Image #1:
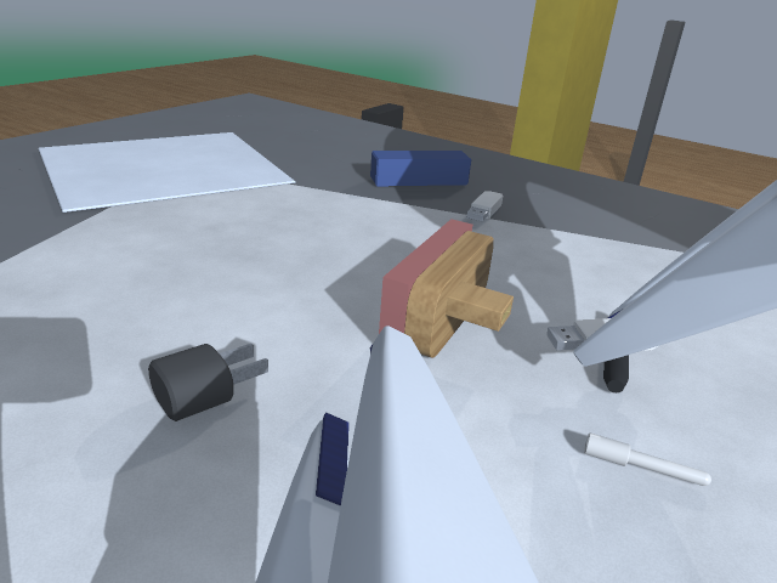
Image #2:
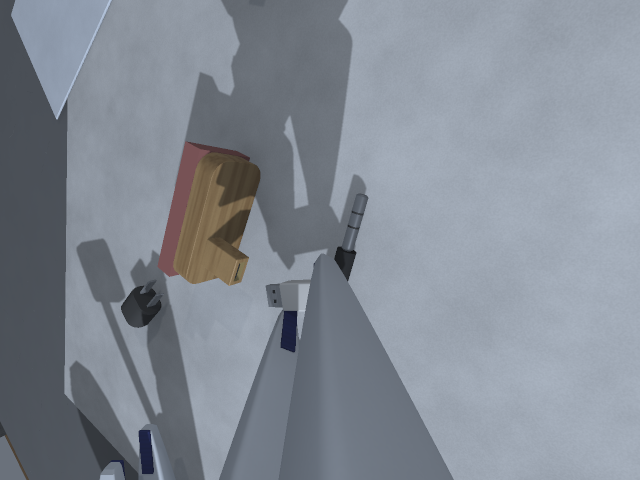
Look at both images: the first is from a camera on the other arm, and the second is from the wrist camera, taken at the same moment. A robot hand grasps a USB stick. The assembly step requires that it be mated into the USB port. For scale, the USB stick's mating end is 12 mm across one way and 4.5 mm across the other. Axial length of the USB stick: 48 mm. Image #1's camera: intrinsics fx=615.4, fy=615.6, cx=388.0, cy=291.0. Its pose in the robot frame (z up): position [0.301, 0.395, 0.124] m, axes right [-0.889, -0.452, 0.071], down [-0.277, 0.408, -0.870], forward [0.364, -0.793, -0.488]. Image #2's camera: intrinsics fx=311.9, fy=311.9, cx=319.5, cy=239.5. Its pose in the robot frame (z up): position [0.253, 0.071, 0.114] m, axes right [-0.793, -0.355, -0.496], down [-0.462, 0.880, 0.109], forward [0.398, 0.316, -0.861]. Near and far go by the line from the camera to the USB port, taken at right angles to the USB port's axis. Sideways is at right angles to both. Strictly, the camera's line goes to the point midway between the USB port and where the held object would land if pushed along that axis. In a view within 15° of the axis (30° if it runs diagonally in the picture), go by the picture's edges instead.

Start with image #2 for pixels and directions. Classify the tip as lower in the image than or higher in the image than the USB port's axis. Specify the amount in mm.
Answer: lower, 0.8 mm
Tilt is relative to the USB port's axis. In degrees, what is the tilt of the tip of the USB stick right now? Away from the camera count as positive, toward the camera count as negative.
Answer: +23°
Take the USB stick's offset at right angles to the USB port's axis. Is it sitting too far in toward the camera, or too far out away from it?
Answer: Too far out away from it
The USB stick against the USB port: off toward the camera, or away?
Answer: away
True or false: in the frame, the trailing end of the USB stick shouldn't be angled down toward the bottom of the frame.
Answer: False
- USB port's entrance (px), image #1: (506, 313)
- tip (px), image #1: (551, 338)
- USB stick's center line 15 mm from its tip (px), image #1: (585, 336)
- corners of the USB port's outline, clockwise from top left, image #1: (511, 303), (509, 312), (501, 324), (503, 315)
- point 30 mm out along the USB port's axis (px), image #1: (574, 334)
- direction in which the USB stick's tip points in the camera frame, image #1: [-0.99, 0.04, -0.12]
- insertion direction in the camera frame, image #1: [-0.89, -0.28, 0.36]
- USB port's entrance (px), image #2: (239, 271)
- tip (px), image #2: (269, 295)
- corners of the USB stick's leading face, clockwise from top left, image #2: (265, 285), (270, 283), (273, 305), (268, 307)
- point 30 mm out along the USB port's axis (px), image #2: (278, 300)
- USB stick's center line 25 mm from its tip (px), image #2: (305, 295)
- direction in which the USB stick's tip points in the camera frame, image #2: [-0.83, 0.10, 0.55]
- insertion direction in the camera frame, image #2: [-0.79, -0.46, 0.40]
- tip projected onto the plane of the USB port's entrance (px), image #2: (242, 275)
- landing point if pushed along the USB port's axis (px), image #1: (503, 323)
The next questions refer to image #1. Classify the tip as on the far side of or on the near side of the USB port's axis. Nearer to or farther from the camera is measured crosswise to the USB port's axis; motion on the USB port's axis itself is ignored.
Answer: near side
